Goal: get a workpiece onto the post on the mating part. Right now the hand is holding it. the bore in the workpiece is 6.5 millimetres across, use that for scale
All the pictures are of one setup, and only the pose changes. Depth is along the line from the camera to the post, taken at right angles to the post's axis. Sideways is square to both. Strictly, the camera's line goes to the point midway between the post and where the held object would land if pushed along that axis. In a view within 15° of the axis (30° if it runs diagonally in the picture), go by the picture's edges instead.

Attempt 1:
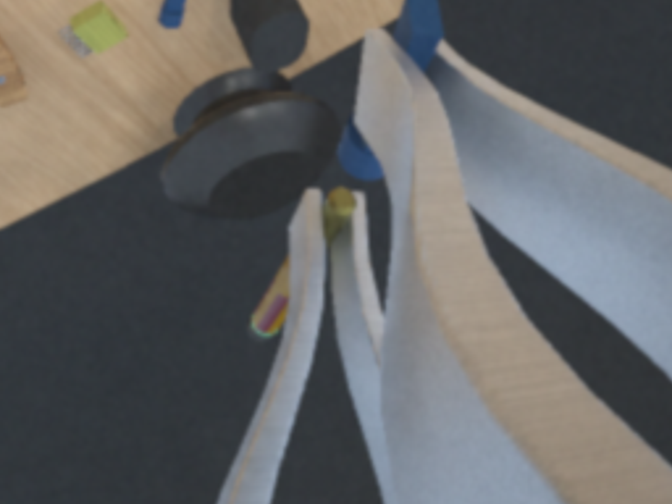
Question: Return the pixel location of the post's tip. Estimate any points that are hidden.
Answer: [343, 199]
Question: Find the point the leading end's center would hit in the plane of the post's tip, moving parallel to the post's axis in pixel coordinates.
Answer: [344, 191]

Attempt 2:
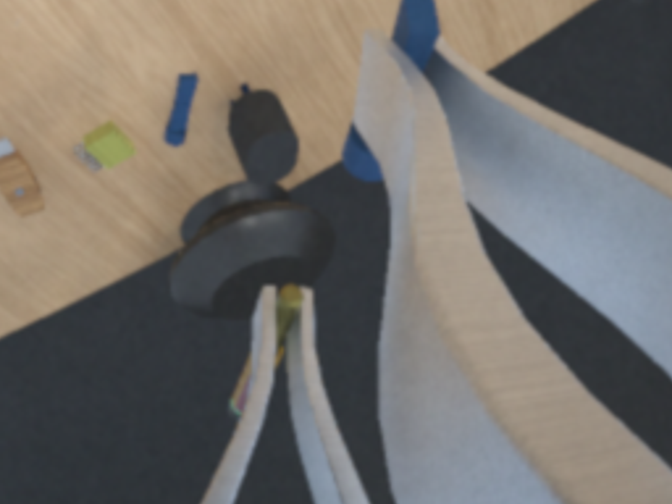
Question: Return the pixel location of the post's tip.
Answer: [292, 294]
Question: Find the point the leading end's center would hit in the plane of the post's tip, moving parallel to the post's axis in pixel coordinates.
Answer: [305, 301]
